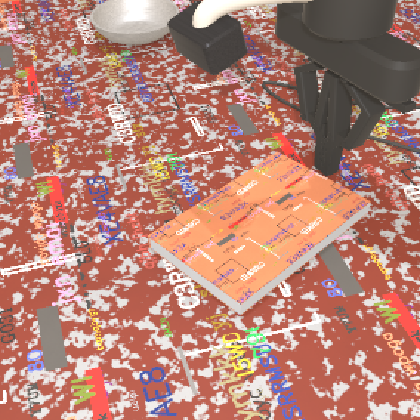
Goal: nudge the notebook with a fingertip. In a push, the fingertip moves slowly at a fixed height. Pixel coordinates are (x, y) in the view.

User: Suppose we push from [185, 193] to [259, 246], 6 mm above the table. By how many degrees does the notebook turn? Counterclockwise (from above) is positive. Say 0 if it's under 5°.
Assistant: 30

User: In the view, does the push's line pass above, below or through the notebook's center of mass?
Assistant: Below it

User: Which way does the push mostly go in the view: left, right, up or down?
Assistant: right
